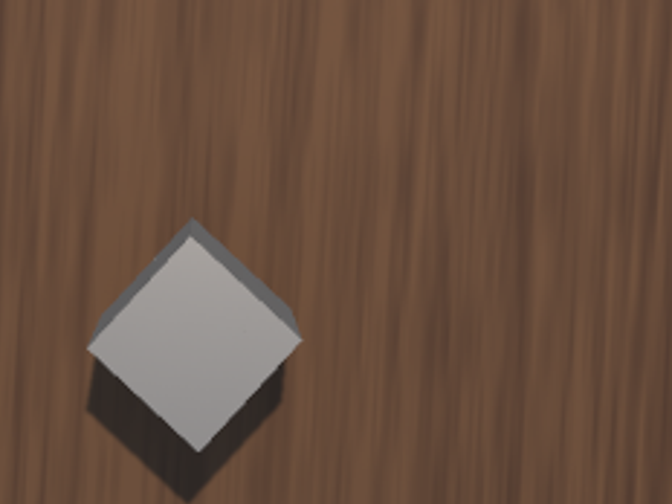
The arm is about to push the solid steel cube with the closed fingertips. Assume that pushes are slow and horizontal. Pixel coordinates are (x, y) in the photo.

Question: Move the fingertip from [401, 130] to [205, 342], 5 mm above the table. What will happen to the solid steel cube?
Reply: It slides, and turns clockwise by about 35° (seen from above).
